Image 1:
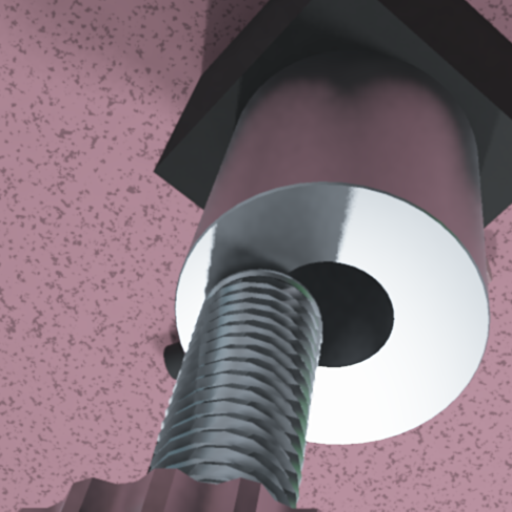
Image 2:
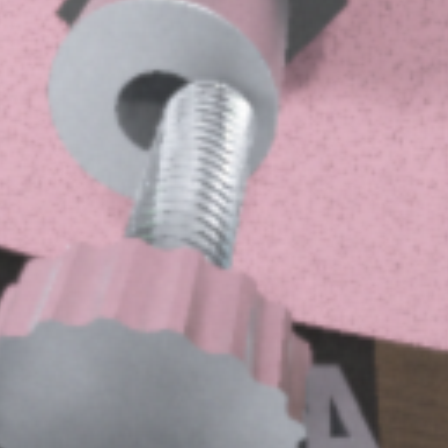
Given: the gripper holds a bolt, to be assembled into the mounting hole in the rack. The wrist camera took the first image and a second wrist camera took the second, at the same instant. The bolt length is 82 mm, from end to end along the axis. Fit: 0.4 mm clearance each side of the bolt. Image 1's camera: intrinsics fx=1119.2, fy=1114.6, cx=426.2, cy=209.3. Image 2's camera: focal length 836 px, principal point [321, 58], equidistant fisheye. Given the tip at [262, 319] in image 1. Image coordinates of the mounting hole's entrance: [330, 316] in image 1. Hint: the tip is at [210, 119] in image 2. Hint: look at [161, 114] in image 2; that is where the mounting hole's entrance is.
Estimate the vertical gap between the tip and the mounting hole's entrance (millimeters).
1.6 mm
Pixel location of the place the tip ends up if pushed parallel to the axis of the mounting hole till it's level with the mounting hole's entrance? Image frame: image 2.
[211, 116]
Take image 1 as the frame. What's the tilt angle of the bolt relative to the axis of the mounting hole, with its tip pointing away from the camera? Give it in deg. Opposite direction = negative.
3
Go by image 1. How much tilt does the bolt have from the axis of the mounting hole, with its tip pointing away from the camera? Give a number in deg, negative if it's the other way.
3
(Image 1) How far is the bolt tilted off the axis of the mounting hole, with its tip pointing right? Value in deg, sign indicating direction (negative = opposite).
0
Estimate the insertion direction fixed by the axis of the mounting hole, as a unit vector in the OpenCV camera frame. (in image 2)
[0.01, -0.43, 0.90]
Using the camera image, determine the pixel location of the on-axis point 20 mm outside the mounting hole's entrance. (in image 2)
[144, 164]
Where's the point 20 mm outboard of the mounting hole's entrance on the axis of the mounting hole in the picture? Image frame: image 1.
[319, 392]
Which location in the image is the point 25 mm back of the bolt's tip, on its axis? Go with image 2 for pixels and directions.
[192, 190]
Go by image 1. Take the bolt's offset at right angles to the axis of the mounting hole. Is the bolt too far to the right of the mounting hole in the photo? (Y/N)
N
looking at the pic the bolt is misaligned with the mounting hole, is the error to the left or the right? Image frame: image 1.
to the left
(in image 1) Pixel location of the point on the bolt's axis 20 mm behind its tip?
[245, 391]
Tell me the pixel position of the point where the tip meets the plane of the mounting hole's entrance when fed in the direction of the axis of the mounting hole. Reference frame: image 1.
[263, 314]
